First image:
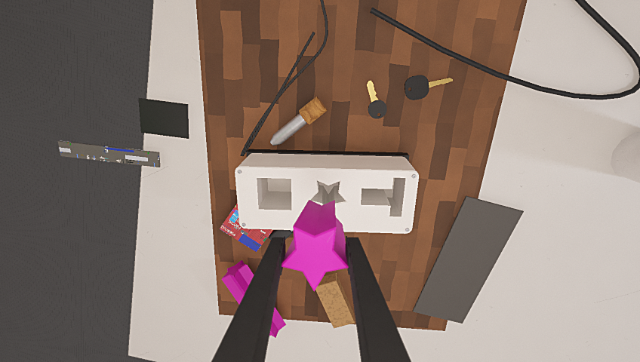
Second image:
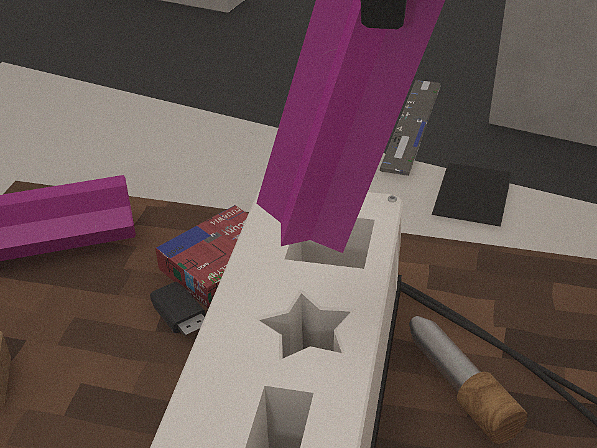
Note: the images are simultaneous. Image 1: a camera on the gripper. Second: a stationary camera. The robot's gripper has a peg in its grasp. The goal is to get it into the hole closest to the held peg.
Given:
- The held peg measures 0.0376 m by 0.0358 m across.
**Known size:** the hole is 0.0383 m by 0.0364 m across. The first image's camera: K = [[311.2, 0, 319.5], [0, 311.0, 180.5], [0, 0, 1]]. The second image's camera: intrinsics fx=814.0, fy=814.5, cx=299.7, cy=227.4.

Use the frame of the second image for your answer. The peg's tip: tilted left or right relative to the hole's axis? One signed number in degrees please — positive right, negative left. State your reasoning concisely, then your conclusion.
Tip at (306, 221)
50 mm back along its center line: (344, 111)
If it were straight, that would be at (303, 103)
The difference has a component of 40.7 px right
At about 2.99 px/mm, that's 40.7 / 2.99 = 13.6 mm
Its rear end leans asin(13.6 / 50) = 16° that way, so its tip points left
=> -16
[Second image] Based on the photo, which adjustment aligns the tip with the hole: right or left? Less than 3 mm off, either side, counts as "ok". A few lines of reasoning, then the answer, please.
Tip at (306, 221), hole at (306, 324)
Gap along the axis ≈ 49.0 mm
Pushed straight in, it lands at (307, 316)
Its miss has a component of 1.1 px right
Scale that way ≈ 2.45 px/mm
Offset = 1.1 / 2.45 = 0.4 mm
=> ok
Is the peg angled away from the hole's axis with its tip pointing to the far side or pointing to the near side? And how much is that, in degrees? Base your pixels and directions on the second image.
Far side, 3°
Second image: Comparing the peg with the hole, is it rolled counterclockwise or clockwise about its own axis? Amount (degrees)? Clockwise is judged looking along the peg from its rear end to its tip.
Counterclockwise, 1°
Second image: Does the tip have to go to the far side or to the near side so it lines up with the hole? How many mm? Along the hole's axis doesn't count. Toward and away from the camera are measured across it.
Near side, 5.0 mm
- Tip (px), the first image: (321, 217)
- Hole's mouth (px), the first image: (328, 195)
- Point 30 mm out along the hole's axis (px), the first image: (327, 207)
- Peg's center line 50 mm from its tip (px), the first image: (319, 229)
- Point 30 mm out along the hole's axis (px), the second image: (305, 268)
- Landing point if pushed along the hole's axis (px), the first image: (323, 196)
